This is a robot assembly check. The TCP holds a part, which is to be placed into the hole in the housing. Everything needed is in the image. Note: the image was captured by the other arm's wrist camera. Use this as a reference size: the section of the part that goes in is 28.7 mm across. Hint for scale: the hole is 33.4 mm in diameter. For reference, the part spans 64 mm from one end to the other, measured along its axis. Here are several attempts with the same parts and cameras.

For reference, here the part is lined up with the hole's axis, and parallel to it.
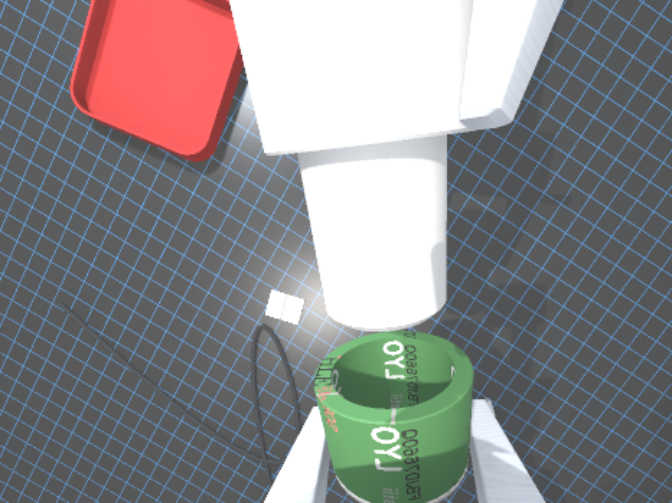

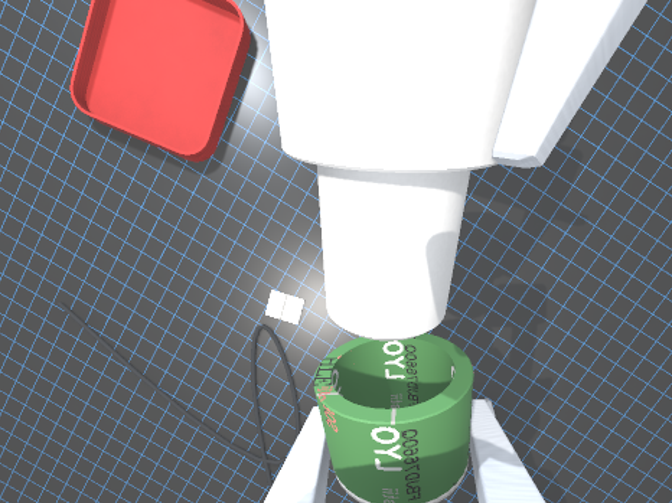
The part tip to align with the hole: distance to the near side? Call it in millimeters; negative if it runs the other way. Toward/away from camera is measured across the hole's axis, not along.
0
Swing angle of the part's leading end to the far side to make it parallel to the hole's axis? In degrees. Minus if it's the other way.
-7
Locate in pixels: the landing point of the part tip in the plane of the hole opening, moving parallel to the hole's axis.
(390, 367)
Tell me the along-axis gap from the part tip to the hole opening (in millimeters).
17 mm

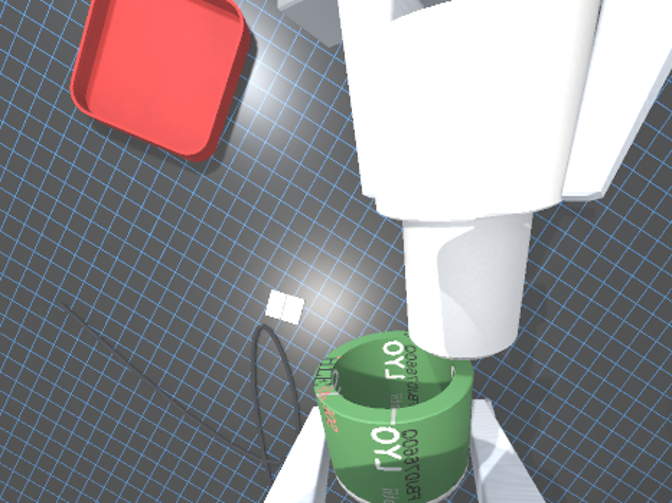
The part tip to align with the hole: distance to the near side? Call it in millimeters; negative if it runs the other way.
+9
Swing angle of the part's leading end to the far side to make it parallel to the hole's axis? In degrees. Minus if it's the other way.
0
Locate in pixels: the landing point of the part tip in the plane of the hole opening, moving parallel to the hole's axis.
(460, 348)
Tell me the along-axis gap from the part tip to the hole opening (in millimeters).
4 mm

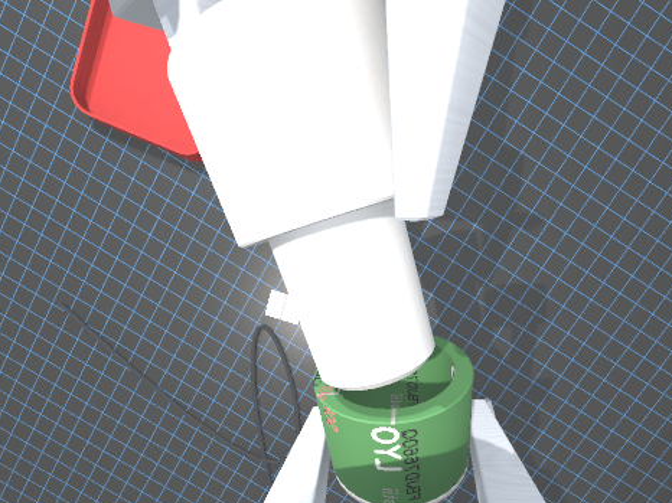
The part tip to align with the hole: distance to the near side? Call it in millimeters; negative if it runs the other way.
-7
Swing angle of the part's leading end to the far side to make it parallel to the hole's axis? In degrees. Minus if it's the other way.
+10
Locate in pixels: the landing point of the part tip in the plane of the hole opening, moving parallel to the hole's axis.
(381, 383)
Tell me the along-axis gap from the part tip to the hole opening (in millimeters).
6 mm

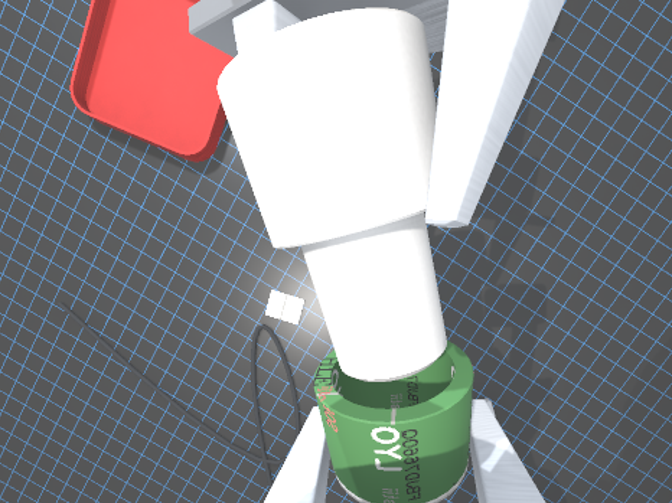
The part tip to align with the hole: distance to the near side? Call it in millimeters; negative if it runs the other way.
0
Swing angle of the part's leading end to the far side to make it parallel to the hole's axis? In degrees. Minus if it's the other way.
+7
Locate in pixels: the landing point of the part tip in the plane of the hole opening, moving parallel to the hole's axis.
(394, 366)
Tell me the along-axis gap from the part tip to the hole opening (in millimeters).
3 mm

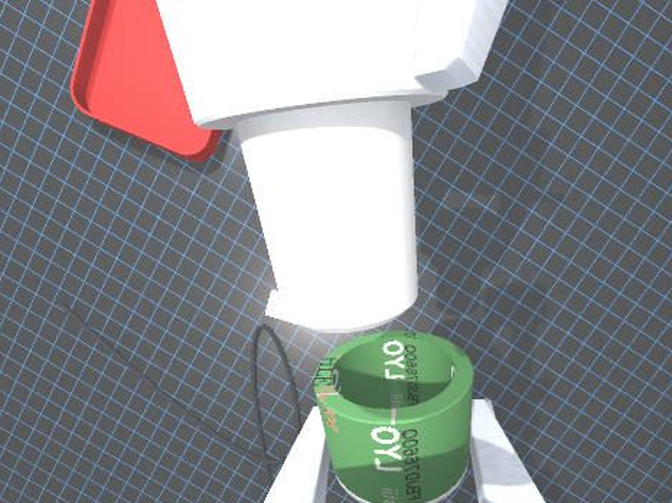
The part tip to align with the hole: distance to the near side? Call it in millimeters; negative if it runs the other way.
-8
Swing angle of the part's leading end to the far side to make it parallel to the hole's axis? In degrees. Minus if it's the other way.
0
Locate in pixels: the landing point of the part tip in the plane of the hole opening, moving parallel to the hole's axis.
(363, 388)
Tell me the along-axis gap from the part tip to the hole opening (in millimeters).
23 mm

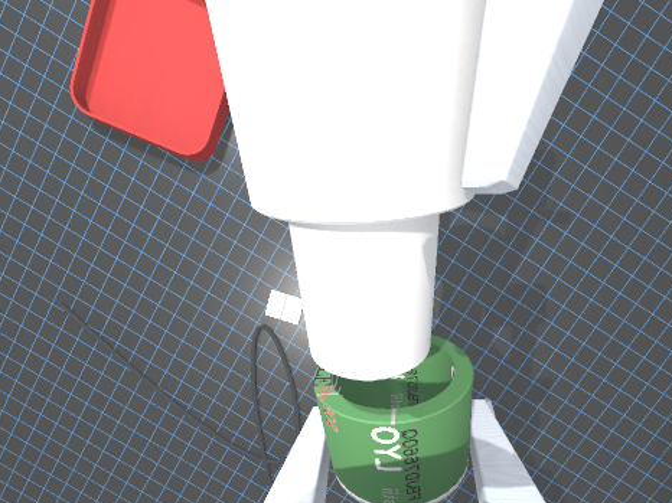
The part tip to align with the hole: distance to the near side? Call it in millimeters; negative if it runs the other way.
-5
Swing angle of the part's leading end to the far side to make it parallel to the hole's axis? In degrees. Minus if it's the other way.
-4
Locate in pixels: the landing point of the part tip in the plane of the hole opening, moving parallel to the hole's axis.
(374, 381)
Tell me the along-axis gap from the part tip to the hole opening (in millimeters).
10 mm

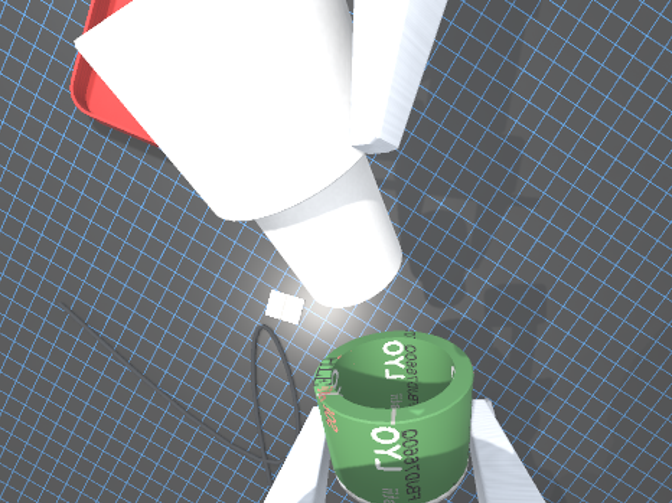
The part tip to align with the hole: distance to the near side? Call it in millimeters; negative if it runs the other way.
+20
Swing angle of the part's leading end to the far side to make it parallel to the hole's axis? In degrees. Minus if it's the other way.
-23
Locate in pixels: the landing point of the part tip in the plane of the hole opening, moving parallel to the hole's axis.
(364, 336)
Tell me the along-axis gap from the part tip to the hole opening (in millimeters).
21 mm
